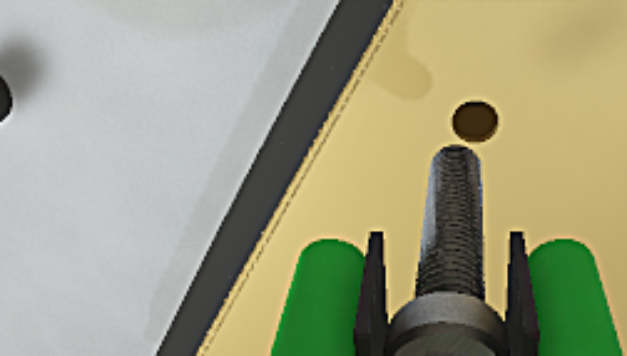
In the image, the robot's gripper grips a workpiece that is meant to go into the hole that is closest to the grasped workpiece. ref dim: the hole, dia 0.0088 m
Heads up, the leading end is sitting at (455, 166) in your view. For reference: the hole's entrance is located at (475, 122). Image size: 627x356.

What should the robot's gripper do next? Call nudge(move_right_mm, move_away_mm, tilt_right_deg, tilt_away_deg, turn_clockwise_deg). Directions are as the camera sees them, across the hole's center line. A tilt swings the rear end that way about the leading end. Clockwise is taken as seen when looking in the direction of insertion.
nudge(3.7, 3.8, 2, 4, 0)
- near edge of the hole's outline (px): (474, 100)
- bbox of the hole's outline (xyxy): [451, 100, 499, 143]
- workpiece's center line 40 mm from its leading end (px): (448, 323)
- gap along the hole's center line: 23.6 mm
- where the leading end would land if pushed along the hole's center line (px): (454, 104)
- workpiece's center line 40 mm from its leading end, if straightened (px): (460, 343)
